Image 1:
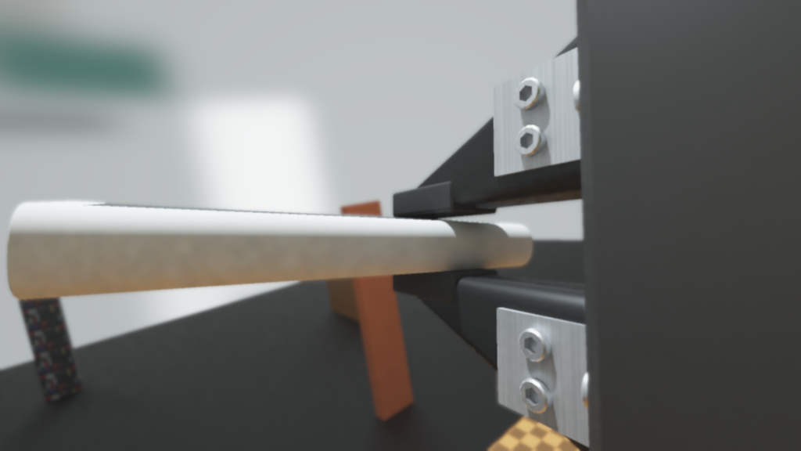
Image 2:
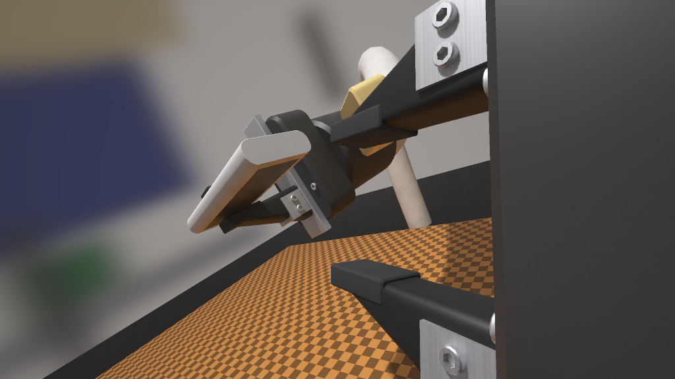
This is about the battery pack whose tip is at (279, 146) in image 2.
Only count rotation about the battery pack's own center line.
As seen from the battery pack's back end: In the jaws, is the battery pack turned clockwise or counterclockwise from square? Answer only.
counterclockwise
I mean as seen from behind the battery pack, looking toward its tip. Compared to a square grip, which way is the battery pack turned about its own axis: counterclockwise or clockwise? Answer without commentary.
counterclockwise
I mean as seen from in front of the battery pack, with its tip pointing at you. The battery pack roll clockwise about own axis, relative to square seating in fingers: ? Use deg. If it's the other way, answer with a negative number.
6.2
